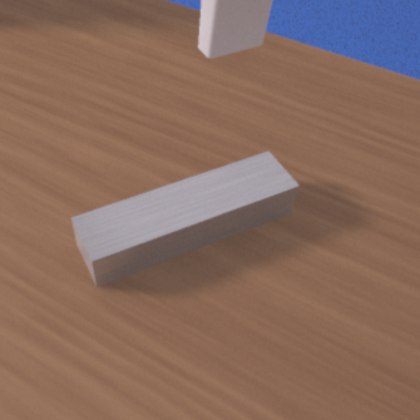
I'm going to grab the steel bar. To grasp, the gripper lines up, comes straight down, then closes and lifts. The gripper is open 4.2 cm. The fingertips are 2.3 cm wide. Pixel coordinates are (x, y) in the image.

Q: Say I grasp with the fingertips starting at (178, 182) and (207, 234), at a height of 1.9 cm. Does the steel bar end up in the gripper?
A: Yes.
